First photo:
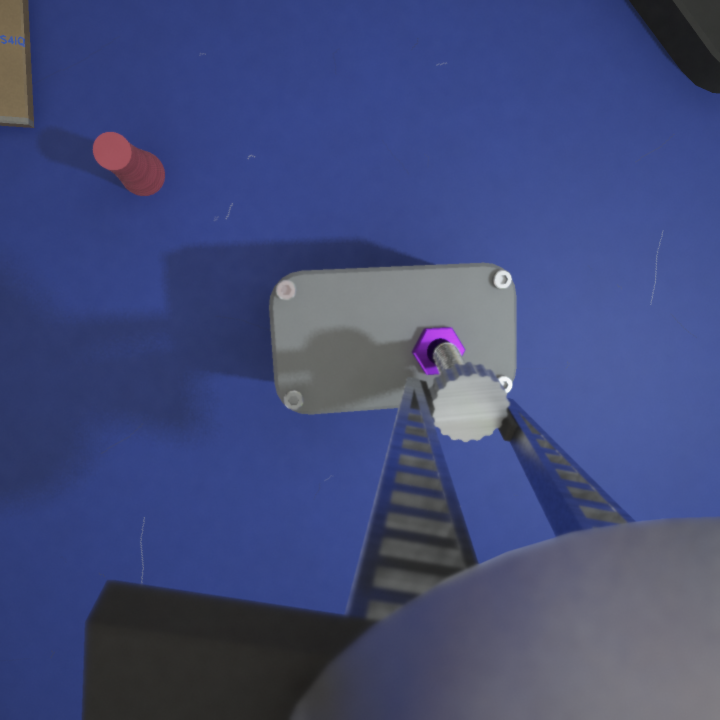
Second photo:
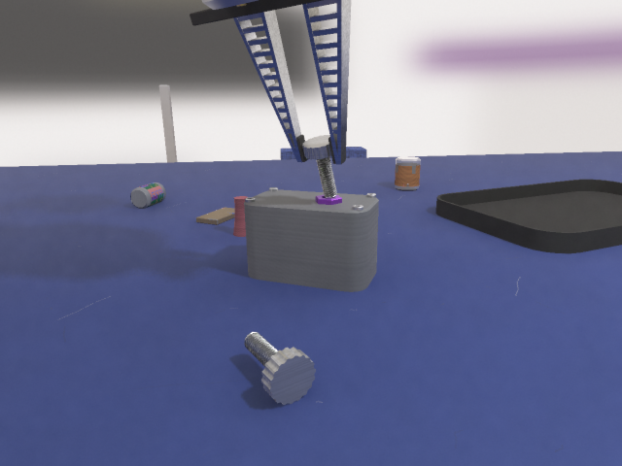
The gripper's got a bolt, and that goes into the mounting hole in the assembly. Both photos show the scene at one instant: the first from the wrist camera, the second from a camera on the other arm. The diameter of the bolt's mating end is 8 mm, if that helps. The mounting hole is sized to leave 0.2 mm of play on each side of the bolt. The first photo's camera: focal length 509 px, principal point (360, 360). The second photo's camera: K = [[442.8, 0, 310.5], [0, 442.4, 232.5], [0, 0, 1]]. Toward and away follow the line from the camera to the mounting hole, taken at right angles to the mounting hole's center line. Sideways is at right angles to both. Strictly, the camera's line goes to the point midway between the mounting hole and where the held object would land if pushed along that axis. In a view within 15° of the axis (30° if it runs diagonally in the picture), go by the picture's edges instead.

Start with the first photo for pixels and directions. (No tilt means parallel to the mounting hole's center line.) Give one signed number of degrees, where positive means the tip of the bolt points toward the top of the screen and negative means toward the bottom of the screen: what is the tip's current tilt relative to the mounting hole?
17
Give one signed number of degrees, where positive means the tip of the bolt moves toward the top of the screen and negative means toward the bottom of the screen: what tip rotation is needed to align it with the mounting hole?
-17
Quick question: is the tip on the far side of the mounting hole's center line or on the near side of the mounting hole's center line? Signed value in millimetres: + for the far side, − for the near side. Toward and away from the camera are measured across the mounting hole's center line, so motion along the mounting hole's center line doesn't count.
2
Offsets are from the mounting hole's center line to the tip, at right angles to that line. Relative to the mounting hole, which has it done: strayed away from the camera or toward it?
away
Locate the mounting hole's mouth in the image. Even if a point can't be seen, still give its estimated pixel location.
(440, 351)
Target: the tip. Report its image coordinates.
(446, 353)
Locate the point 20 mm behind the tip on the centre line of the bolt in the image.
(459, 384)
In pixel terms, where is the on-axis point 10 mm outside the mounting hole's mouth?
(449, 355)
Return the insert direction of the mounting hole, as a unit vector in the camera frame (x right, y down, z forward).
[-0.12, -0.14, 0.98]
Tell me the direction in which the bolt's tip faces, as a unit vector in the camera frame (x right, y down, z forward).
[-0.03, -0.42, 0.91]
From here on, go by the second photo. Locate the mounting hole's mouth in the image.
(328, 196)
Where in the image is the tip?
(330, 195)
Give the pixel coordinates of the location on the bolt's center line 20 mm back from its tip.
(324, 163)
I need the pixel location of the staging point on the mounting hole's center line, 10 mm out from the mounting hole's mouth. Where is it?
(328, 180)
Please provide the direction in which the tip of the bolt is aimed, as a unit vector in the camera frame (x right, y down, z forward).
[0.21, 0.84, 0.50]
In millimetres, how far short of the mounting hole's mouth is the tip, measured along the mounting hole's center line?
1 mm
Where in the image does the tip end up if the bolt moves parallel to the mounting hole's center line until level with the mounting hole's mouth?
(330, 197)
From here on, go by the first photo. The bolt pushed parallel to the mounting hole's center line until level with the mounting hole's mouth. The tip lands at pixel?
(444, 353)
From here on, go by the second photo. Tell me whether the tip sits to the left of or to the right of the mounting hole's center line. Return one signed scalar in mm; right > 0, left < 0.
1
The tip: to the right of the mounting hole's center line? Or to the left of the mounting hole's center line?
right
